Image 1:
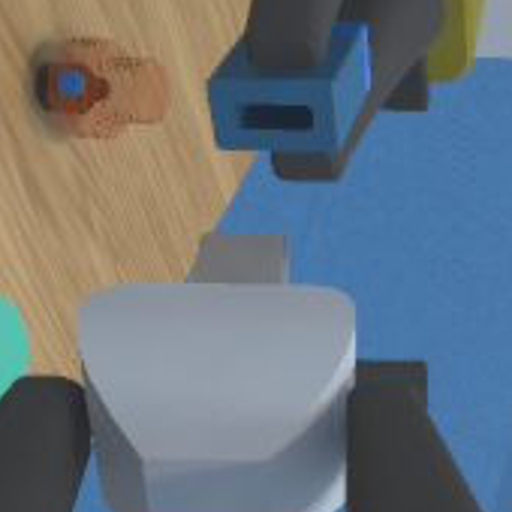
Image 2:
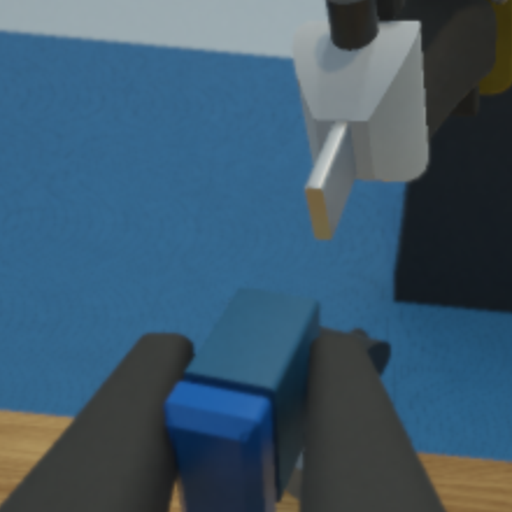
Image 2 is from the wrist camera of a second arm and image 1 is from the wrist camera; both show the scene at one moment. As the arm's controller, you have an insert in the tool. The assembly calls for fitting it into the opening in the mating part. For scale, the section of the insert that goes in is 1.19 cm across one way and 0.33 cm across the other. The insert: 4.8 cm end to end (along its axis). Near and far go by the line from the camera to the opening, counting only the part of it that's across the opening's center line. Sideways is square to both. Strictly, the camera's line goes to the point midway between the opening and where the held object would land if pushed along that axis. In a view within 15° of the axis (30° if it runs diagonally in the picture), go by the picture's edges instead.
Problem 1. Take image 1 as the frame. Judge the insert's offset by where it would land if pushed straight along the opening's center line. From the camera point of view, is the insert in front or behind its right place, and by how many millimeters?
Behind, 1 mm
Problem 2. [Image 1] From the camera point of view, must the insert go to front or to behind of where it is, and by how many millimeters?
To front, 1 mm
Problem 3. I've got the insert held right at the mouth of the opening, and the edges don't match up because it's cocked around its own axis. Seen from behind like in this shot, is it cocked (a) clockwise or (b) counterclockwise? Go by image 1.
a
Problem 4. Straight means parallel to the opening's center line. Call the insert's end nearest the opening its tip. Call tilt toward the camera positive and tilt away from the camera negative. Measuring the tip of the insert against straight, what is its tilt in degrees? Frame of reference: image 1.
-6°
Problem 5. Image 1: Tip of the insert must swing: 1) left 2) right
2
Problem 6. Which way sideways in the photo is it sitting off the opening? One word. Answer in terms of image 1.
right
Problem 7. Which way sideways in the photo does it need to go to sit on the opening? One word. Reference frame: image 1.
left
